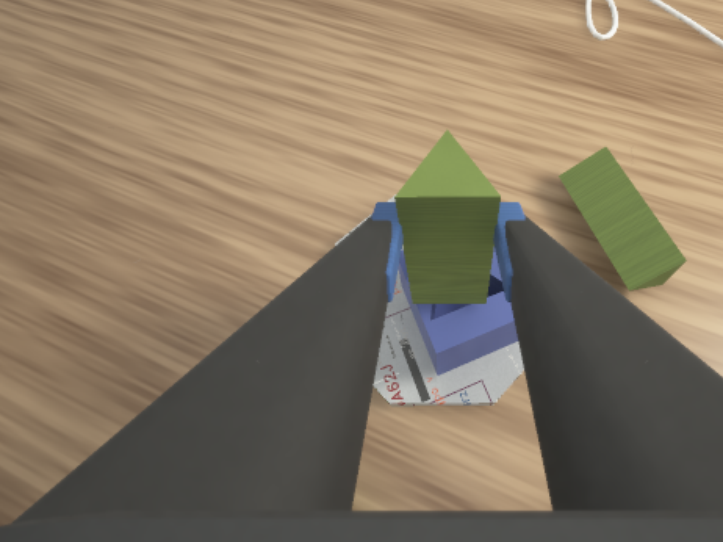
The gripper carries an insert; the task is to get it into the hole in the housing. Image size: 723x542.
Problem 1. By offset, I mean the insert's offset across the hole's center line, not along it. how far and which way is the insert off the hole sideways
4.0 mm left
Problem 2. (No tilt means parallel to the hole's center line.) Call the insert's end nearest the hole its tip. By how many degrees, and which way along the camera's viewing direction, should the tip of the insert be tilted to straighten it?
3° away from the camera
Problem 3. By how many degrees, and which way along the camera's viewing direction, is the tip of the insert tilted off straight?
3° toward the camera
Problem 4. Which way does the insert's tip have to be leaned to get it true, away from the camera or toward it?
Away
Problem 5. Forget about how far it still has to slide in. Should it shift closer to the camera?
No
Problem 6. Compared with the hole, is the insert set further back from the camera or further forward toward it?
Further forward
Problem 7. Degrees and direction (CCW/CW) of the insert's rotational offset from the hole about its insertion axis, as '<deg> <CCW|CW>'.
23 CW
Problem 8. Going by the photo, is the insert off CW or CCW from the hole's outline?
It's off 23° CW.
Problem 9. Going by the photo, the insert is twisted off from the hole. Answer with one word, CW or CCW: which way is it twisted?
CW
